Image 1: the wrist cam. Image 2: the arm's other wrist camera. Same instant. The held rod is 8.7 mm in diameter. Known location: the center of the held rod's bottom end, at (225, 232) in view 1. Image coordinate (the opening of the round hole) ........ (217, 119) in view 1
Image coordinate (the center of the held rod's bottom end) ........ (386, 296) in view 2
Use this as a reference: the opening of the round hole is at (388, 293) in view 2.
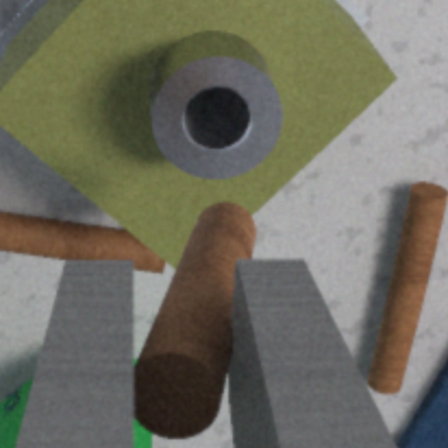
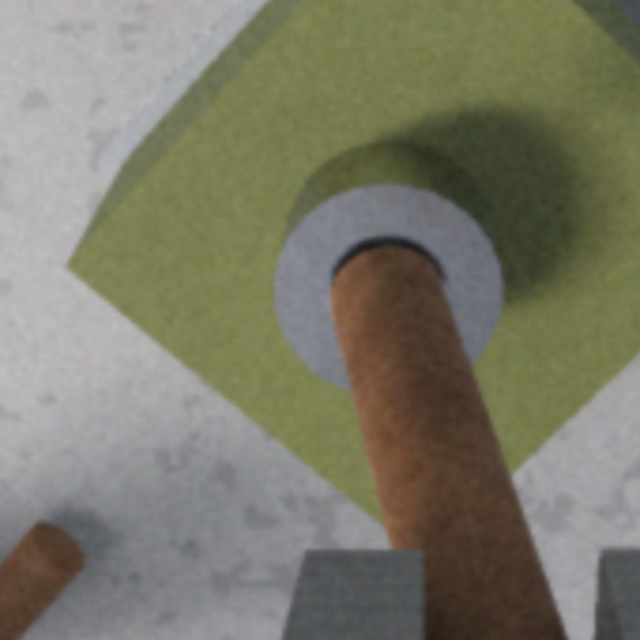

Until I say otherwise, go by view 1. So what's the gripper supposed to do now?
Swing the held rod's tail end 8° right and 13° away from the camera, pivoting on its tip. Shift the held rod 2.0 mm right and 7.9 mm towards the camera. Then guide it straight in.
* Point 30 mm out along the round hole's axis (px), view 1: (235, 204)
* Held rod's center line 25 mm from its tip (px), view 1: (206, 293)
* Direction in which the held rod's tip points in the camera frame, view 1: [0.18, -0.22, 0.96]
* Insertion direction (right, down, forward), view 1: [0.00, -0.41, 0.91]
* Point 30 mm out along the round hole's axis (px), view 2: (381, 438)
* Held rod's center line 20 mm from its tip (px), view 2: (433, 452)
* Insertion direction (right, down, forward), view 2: [0.00, -0.41, 0.91]
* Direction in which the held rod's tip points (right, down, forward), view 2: [-0.18, -0.57, 0.80]
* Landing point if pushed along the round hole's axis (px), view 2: (390, 207)
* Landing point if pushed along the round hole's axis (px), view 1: (213, 167)
